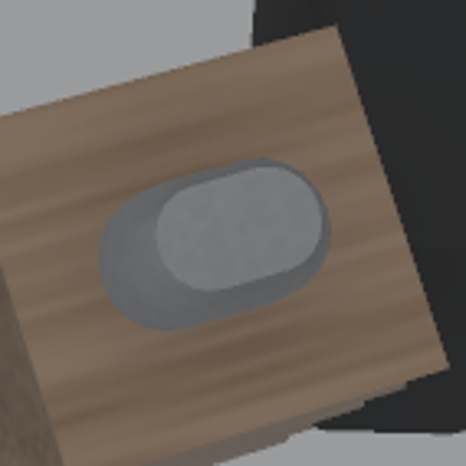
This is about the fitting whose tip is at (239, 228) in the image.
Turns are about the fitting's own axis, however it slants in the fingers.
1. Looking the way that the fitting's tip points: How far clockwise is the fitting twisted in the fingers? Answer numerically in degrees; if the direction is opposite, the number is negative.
+18.2
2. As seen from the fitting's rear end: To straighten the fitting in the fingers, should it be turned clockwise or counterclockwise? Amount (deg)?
18.2° counterclockwise
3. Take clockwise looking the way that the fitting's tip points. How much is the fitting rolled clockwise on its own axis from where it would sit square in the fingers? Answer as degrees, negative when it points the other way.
+18.2
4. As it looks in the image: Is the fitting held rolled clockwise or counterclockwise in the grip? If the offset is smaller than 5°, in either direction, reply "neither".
counterclockwise
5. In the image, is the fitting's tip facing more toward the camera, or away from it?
toward
